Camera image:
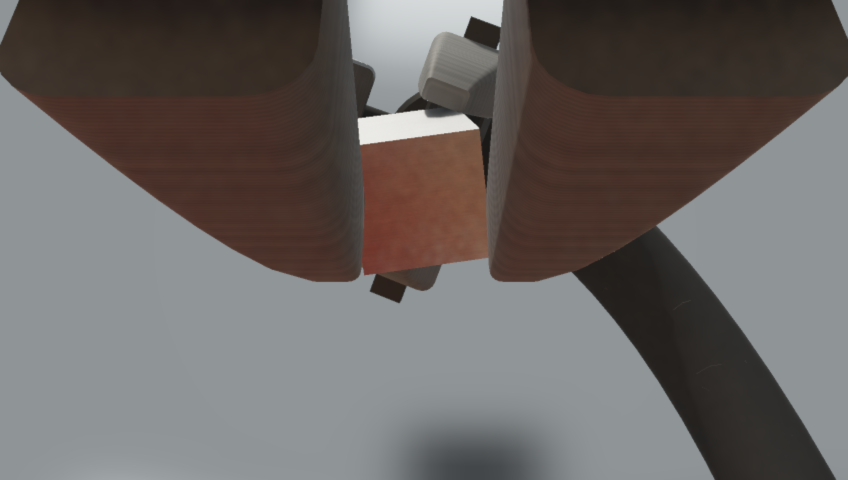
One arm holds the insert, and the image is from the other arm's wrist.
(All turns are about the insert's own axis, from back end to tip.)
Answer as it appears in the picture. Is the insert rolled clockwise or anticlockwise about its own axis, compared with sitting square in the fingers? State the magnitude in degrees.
anticlockwise, 28 degrees
